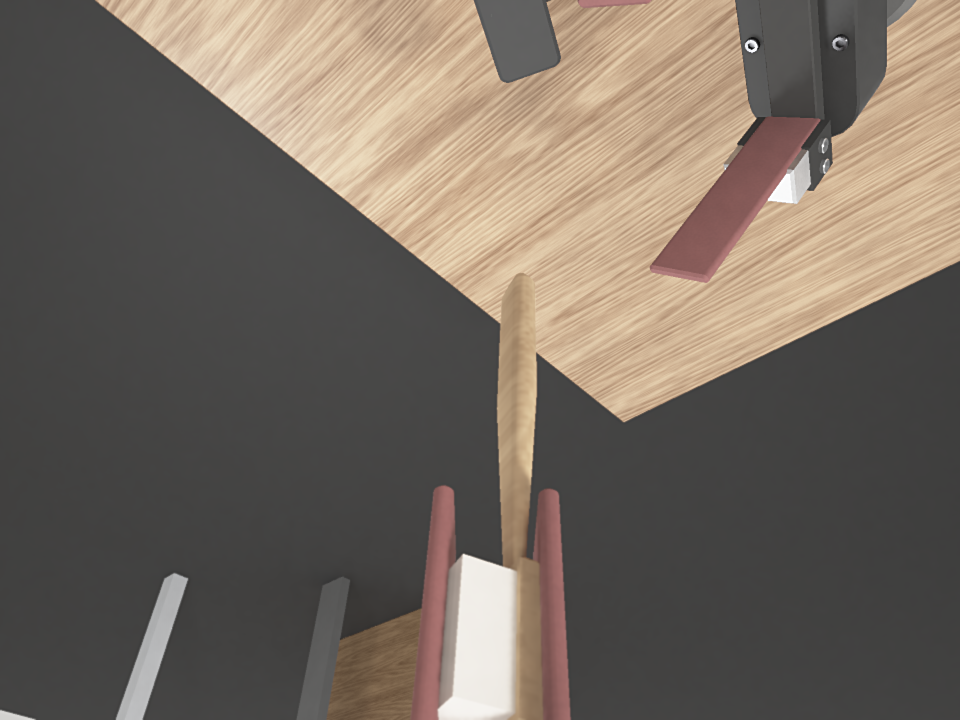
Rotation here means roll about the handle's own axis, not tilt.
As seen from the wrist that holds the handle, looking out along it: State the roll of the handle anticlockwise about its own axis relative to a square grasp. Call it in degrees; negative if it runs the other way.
-26.8
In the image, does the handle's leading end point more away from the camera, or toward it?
Away
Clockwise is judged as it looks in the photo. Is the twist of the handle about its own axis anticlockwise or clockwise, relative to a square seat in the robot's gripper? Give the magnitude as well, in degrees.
26.8° clockwise
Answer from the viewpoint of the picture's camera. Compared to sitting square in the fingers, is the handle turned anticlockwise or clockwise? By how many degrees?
26.8° clockwise
